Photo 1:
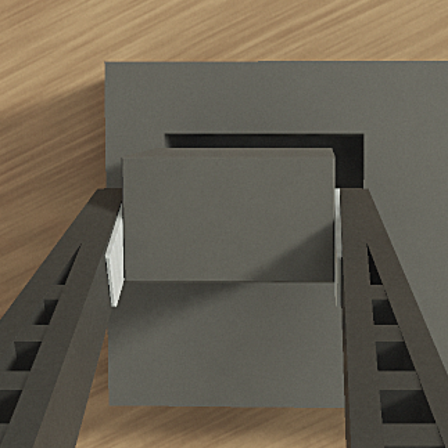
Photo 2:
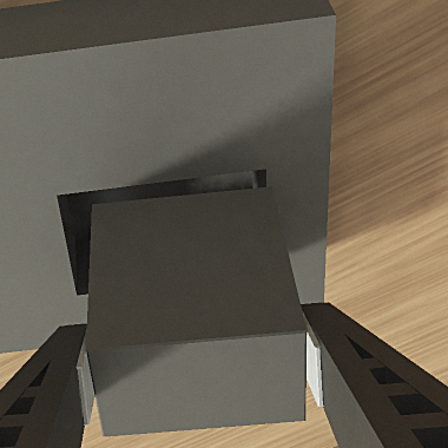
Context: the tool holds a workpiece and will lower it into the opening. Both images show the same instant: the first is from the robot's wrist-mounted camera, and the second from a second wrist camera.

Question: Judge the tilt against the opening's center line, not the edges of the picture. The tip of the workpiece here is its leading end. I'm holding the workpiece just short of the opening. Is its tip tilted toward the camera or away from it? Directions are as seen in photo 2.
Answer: Away from the camera.

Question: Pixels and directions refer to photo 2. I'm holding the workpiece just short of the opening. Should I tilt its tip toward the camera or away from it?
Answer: Toward the camera.

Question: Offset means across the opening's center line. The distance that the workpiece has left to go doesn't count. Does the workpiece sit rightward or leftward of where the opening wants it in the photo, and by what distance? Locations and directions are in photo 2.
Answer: Rightward, 3.0 mm

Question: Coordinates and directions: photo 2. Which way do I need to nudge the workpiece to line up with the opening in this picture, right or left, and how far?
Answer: Left, 3.0 mm

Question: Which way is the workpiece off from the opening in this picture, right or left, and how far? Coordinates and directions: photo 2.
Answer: Right, 3.0 mm

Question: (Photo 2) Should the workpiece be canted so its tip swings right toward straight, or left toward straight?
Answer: Left

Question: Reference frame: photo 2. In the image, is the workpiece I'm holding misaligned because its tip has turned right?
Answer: Yes
